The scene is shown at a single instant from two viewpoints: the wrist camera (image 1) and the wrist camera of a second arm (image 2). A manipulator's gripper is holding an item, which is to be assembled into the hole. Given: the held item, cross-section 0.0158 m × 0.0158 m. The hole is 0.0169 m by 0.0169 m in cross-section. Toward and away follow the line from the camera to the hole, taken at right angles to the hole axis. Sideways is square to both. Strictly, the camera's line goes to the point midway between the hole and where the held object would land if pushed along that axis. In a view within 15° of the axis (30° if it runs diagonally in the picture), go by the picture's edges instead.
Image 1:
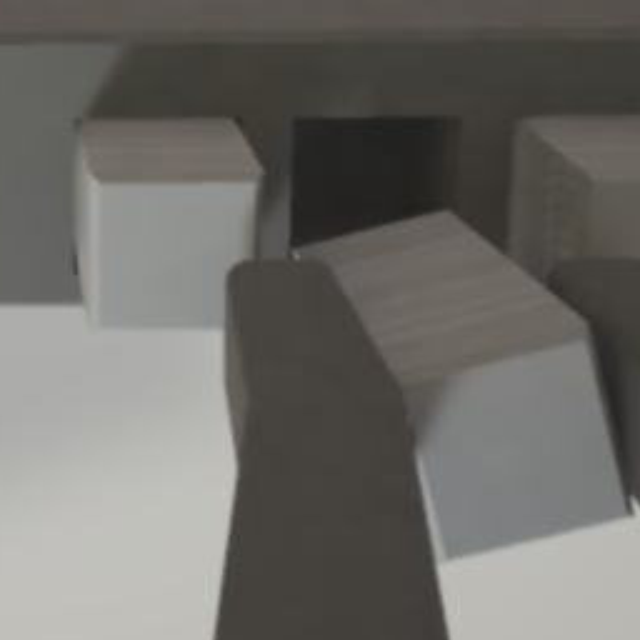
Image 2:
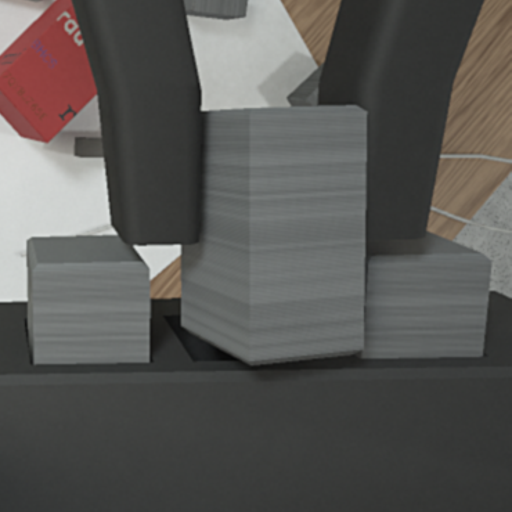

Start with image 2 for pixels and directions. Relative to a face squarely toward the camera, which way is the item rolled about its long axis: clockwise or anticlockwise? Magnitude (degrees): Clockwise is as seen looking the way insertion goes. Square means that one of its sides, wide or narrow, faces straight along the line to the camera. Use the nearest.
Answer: anticlockwise, 36°
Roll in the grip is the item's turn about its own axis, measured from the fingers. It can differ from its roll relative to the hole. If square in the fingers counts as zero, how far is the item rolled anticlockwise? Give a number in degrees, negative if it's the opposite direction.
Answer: 14
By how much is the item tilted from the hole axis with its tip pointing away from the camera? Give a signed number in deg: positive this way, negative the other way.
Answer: -6
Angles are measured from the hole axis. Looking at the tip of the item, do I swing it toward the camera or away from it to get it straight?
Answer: Away
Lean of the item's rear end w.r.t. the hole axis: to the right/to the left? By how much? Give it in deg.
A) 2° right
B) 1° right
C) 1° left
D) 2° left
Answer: D
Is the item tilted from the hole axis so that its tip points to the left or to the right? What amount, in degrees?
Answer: right, 2°
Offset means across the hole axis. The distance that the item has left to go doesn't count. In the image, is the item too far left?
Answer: No
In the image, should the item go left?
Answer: Yes
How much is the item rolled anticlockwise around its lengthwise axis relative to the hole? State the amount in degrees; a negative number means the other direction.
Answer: 14
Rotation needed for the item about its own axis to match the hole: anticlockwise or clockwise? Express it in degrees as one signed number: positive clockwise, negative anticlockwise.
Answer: 14
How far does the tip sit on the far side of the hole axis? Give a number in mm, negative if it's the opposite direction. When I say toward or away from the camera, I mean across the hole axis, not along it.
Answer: -9.0
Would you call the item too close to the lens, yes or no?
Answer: Yes
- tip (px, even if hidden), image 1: (385, 301)
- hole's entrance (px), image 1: (374, 196)
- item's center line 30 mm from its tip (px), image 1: (509, 444)
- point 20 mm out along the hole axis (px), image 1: (443, 286)
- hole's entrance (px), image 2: (234, 335)
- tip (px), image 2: (266, 342)
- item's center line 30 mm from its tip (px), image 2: (267, 116)
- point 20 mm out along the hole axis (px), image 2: (239, 203)
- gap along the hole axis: 3.2 mm
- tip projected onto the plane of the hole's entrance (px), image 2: (265, 365)
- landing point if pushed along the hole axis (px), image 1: (376, 286)
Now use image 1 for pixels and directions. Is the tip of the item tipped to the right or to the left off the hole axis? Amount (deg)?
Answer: 0°
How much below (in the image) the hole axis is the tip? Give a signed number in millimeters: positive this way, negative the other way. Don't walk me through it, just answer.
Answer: 9.9
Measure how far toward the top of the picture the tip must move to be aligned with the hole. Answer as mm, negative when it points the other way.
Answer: 9.9
